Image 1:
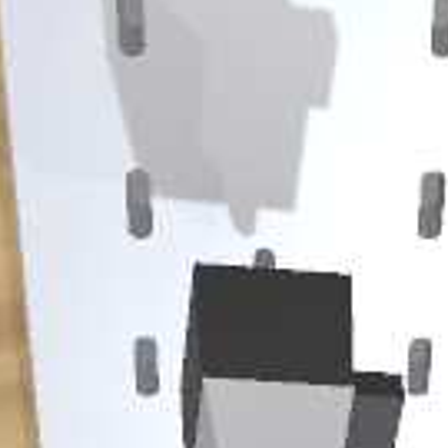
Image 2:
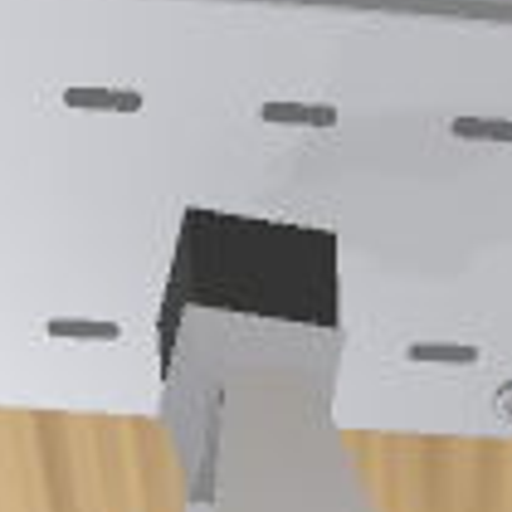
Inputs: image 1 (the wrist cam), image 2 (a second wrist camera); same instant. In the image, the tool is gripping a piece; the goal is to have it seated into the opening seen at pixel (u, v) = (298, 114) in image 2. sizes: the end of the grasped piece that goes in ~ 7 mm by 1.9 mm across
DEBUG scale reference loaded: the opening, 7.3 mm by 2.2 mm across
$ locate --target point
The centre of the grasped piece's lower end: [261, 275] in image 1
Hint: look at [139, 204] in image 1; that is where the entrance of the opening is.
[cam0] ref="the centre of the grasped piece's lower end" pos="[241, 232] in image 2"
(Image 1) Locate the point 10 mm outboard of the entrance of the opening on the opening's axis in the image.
[133, 272]
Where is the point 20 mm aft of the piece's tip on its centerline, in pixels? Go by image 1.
[268, 430]
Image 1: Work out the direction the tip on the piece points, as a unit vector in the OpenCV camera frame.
[-0.03, -0.63, 0.78]
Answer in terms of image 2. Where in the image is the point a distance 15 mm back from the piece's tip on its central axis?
[248, 323]
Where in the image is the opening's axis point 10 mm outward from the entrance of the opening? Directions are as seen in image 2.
[308, 165]
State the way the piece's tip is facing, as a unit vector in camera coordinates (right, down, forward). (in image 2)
[0.04, -0.54, 0.84]
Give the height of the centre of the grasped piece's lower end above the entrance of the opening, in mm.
4 mm
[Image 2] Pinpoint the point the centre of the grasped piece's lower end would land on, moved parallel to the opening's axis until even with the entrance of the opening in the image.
[239, 209]
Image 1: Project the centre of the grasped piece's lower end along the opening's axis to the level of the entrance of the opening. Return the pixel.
[260, 246]
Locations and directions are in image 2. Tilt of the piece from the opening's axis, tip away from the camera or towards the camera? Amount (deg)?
Towards, 1°
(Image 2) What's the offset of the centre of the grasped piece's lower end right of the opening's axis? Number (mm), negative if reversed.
-7
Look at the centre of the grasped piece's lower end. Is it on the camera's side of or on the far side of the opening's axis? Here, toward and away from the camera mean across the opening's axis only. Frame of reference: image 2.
Far side
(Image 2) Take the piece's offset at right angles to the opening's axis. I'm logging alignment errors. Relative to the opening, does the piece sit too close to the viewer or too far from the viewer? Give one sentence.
It sits too far from the viewer.
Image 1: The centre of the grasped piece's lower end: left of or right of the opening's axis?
Right
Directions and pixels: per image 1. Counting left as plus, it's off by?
-11 mm
